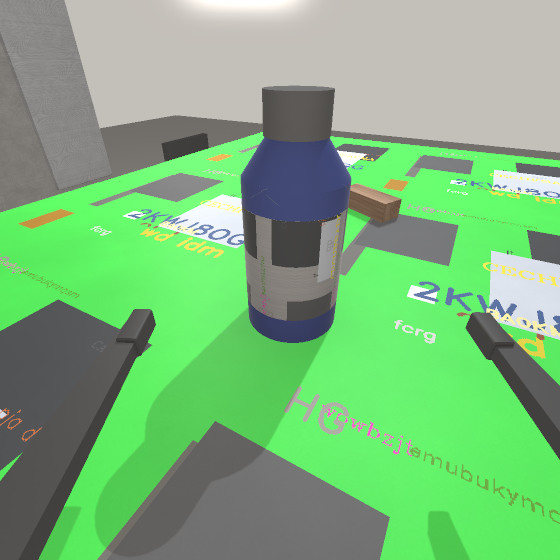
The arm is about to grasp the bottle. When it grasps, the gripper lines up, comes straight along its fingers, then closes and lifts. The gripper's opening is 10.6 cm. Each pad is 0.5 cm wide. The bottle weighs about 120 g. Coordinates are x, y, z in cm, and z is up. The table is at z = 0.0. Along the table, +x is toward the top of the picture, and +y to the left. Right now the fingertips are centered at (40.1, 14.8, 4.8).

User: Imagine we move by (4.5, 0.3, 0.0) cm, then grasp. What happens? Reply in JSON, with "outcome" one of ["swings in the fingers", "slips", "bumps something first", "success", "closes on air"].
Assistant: {"outcome": "slips"}

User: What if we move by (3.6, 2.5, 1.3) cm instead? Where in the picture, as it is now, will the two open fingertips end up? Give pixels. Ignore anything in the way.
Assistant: (115, 233) and (374, 236)

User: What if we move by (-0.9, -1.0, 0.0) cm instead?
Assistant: (178, 336) and (514, 339)
